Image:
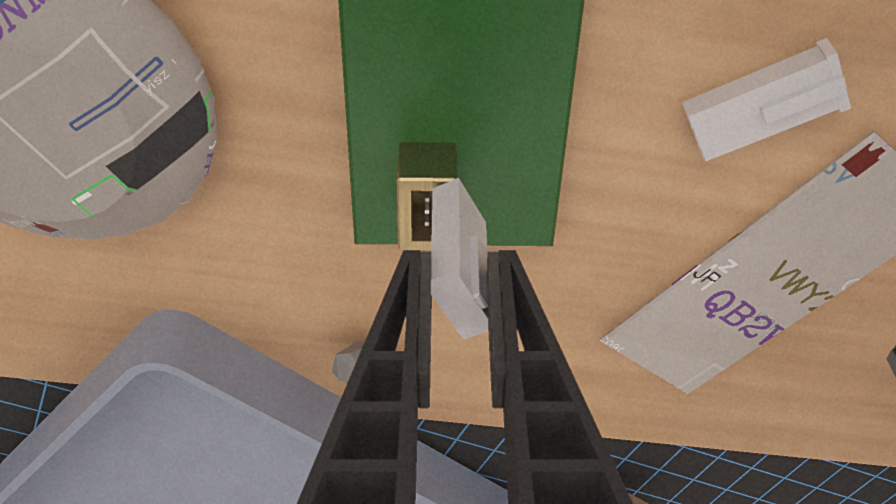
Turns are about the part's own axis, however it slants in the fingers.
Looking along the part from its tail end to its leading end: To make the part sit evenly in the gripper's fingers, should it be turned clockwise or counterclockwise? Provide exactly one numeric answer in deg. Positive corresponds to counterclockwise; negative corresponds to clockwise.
-27
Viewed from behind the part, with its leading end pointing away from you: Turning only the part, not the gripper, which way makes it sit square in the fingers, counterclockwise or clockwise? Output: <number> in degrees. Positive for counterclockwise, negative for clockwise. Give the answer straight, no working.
-27
